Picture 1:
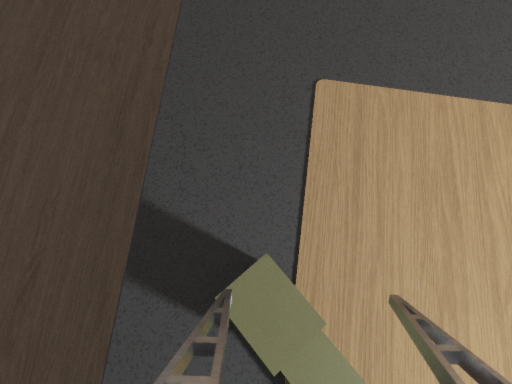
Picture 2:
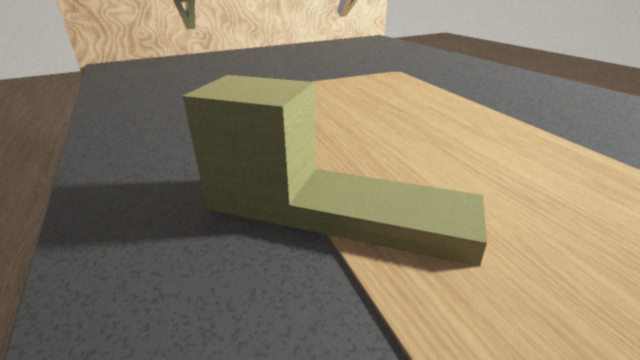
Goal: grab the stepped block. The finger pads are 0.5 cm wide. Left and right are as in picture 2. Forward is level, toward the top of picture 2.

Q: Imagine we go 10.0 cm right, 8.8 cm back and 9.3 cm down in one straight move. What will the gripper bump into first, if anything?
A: Nothing
